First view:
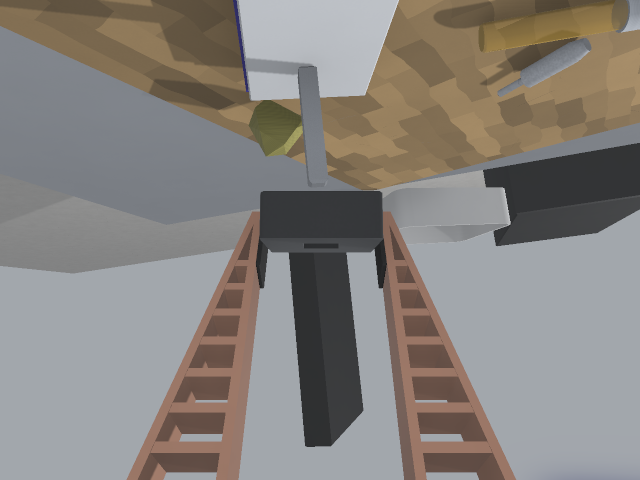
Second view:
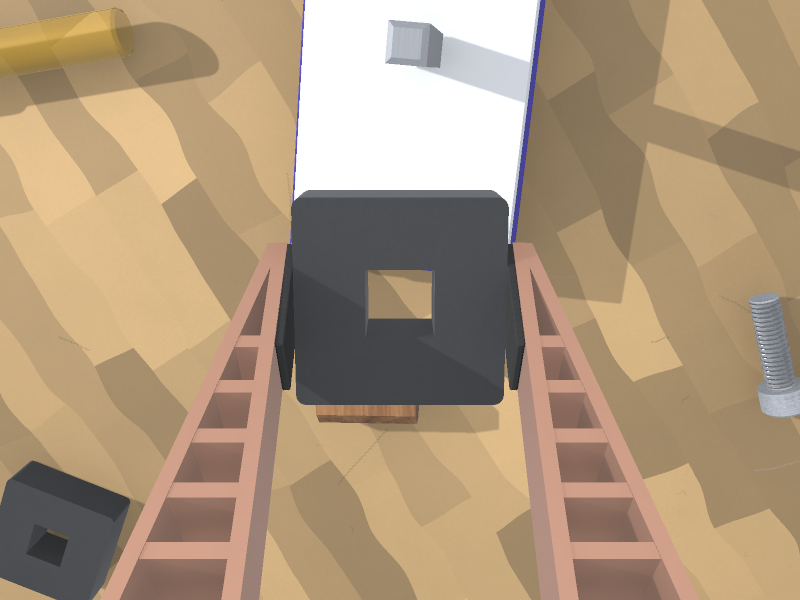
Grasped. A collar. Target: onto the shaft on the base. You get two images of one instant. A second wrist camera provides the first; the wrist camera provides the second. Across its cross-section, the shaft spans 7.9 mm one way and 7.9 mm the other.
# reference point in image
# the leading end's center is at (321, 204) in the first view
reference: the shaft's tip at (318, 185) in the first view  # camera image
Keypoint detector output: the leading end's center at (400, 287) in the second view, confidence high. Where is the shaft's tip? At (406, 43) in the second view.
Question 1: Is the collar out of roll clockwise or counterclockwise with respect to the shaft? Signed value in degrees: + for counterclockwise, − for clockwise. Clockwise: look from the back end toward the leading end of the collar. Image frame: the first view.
5
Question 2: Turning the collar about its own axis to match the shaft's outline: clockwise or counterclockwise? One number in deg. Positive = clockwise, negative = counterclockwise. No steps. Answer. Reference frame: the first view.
5
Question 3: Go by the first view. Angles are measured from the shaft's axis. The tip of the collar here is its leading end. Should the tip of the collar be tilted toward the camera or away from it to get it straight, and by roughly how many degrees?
Away from the camera, 2°
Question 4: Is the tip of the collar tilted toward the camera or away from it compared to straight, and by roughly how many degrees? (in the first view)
Toward the camera, 2°
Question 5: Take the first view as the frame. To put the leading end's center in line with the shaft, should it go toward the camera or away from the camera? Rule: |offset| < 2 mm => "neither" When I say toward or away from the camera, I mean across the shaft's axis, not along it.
away
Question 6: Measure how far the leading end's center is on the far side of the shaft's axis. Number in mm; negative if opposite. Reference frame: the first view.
-41.9
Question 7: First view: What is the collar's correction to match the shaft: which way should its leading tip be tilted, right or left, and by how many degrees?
Left, 6 degrees
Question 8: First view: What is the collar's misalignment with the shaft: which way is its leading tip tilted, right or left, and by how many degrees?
Right, 6 degrees
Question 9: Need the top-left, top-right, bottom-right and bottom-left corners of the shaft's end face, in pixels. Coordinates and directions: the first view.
(312, 183), (325, 182), (324, 186), (311, 187)
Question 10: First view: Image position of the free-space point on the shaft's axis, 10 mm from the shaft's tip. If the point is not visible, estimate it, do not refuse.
(320, 208)
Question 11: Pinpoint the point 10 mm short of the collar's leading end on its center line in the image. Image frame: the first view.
(321, 235)
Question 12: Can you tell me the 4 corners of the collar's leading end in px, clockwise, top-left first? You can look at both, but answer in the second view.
(300, 189), (499, 189), (495, 380), (304, 380)
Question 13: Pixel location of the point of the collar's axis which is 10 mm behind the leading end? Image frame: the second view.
(400, 299)
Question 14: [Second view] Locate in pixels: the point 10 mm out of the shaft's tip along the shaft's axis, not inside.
(401, 41)
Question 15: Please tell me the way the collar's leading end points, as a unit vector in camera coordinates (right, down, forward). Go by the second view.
[0.00, -0.22, 0.98]
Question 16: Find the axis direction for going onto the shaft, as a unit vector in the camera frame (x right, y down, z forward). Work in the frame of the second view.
[0.10, -0.25, 0.96]
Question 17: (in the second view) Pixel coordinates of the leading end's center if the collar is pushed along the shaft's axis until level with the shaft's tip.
(409, 263)
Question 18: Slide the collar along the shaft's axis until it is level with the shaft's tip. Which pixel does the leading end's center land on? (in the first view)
(315, 145)
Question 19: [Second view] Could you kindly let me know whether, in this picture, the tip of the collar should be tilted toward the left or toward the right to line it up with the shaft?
The tip should be tilted toward the right.
